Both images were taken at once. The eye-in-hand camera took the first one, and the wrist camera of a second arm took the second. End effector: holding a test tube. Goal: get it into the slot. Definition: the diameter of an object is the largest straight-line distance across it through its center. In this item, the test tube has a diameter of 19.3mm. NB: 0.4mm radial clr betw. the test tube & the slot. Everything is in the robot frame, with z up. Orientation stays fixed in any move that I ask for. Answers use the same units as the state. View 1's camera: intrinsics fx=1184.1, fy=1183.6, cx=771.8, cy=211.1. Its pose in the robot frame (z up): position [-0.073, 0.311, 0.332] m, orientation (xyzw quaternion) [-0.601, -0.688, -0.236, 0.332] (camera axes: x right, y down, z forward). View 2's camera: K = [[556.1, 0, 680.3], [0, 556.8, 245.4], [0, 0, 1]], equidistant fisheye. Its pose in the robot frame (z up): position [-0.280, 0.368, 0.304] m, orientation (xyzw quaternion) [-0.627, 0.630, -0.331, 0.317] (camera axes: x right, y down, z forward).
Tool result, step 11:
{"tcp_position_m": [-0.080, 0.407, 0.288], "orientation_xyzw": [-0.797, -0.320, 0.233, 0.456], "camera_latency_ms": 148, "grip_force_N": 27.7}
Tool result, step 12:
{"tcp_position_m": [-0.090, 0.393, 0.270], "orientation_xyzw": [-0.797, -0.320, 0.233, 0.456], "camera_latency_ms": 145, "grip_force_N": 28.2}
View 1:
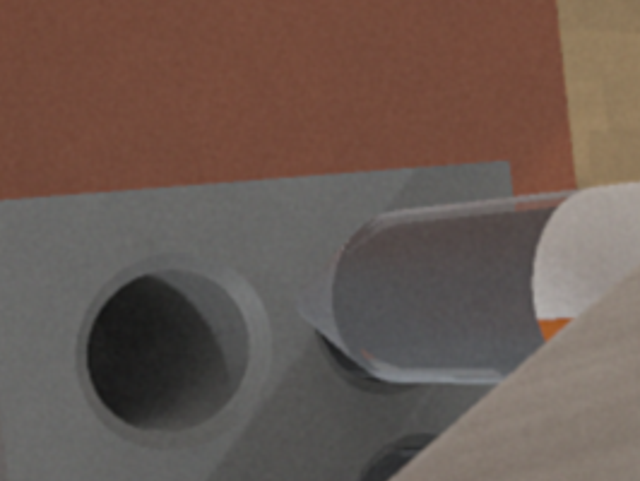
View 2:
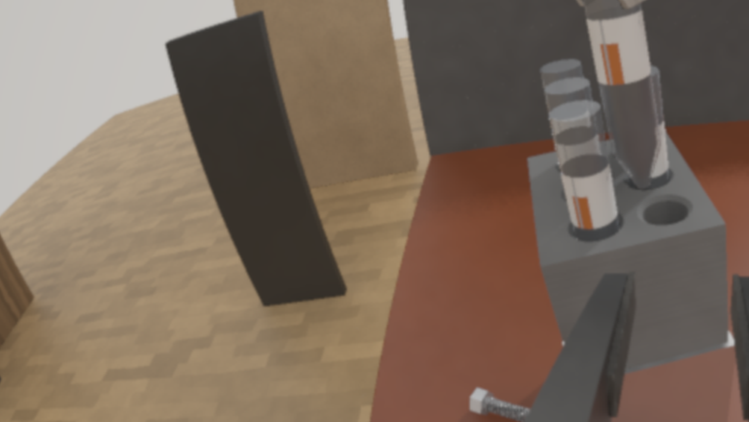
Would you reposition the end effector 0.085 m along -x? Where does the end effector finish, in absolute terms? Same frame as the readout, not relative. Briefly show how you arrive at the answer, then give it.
Now at [-0.090, 0.393, 0.270]
Move by [-0.085, 0.000, 0.000]
x: -0.090 - 0.085 = -0.175
y: 0.393 + 0.000 = 0.393
z: 0.270 + 0.000 = 0.270
Answer: [-0.175, 0.393, 0.270]
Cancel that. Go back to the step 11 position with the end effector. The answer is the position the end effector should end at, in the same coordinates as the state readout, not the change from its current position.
[-0.080, 0.407, 0.288]
